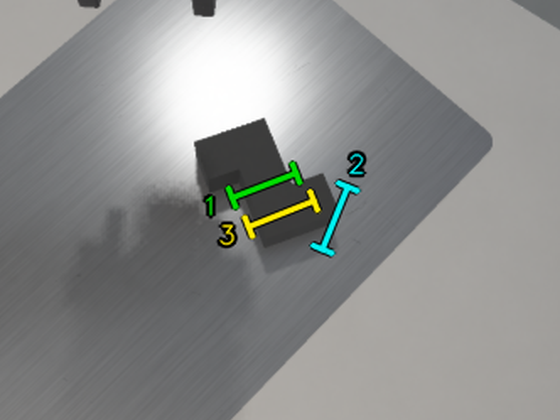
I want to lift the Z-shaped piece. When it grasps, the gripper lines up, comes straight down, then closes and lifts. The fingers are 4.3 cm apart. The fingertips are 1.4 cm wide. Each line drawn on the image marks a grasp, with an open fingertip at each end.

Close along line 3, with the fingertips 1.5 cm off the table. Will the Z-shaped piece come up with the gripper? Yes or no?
No
